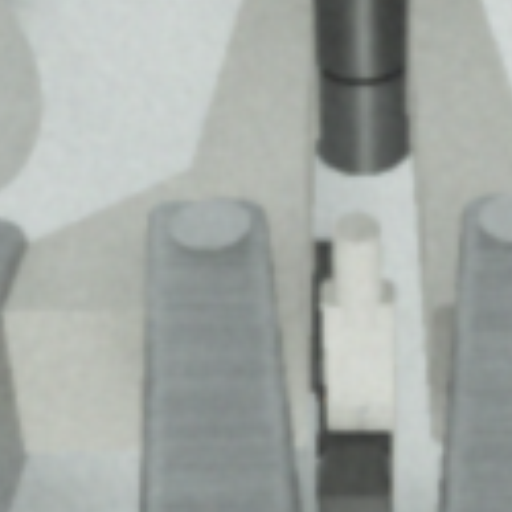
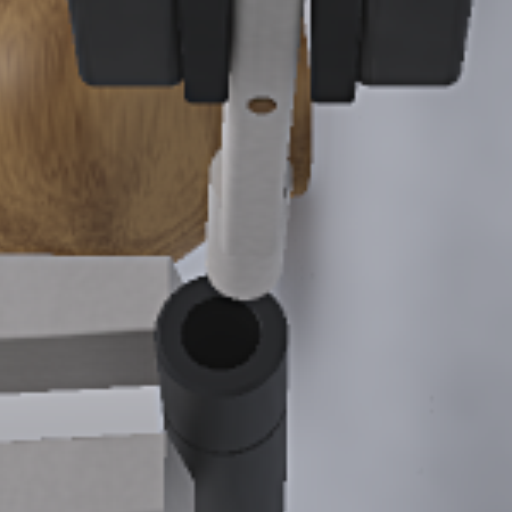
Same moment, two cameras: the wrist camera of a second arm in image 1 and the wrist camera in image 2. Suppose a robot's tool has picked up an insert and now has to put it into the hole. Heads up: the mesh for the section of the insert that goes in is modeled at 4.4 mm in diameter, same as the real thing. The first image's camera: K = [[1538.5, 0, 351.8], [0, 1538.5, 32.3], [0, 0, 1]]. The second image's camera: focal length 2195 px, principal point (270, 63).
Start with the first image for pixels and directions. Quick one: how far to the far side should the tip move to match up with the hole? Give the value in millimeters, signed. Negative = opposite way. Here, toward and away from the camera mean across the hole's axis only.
-2
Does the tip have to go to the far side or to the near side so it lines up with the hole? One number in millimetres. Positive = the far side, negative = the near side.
-2
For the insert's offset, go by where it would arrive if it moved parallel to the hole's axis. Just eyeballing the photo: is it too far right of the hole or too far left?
It's too far left.
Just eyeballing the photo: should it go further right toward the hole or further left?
It should go further right.
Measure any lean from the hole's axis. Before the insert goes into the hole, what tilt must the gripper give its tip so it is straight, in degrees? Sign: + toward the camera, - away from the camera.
-3°
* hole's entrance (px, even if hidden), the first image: (363, 145)
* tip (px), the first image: (357, 227)
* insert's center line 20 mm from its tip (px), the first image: (361, 365)
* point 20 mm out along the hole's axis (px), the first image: (366, 306)
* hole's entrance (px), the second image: (221, 332)
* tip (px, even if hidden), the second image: (243, 268)
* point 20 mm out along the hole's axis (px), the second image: (214, 190)
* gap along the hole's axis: 11 mm
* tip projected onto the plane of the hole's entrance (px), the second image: (245, 342)
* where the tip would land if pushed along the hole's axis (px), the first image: (354, 133)
